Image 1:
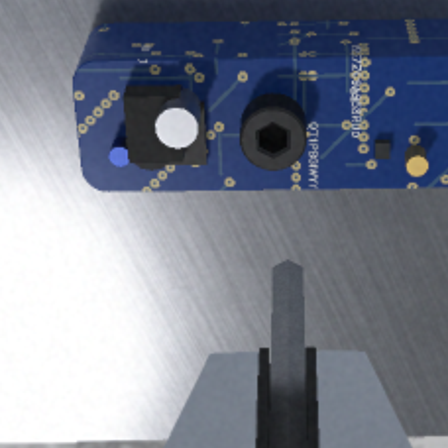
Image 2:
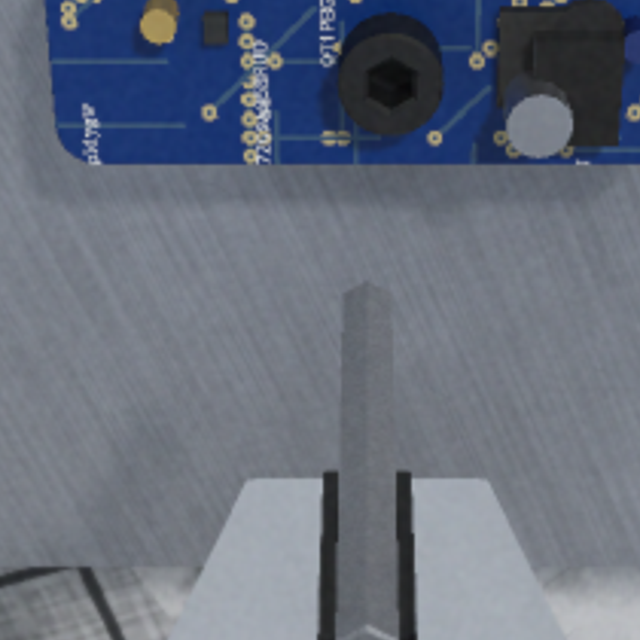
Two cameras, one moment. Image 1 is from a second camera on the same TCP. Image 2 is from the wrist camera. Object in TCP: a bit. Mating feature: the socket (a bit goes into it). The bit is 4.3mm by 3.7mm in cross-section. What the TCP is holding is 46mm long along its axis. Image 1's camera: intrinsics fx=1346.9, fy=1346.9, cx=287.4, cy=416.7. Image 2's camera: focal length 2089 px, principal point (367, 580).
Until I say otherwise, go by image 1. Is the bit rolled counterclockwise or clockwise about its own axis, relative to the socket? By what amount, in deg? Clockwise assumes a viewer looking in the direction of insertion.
0°

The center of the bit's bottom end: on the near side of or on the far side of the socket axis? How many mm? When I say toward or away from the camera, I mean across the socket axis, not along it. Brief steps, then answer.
Image 1: tip at (288, 274), socket at (273, 140)
Image 2: tip at (367, 304), socket at (390, 86)
Let g be the gap along the axis, d the offset away from image 1's camera, and s the offset to the right in image 1
s ≈ 2.2 mm
In image 1 it looks 15.8 mm out along the axis: 0.38 g + 0.92 d - 0.01 s = 15.8
In image 2 it looks 16.2 mm out along the axis: 0.35 g - 0.93 d - 0.05 s = 16.2
Solving: g = 44.0 mm, d = -1.0 mm
Final answer: near side, 1.0 mm

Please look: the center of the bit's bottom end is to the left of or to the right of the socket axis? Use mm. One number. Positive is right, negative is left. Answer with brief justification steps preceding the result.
Tip at (288, 274), socket at (273, 140)
Gap along the axis ≈ 43.8 mm
Pushed straight in, it lands at (288, 134)
Its miss has a component of 14.8 px right
Scale that way ≈ 6.75 px/mm
Offset = 14.8 / 6.75 = 2.2 mm
Final answer: 2.2
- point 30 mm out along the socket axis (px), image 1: (271, 230)
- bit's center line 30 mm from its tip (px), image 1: (288, 411)
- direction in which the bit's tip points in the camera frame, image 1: [0.00, -0.56, 0.83]
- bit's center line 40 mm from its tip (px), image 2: (367, 599)
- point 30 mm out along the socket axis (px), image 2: (394, 219)
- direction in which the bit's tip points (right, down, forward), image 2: [0.00, -0.56, 0.83]
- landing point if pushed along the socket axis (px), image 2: (367, 95)
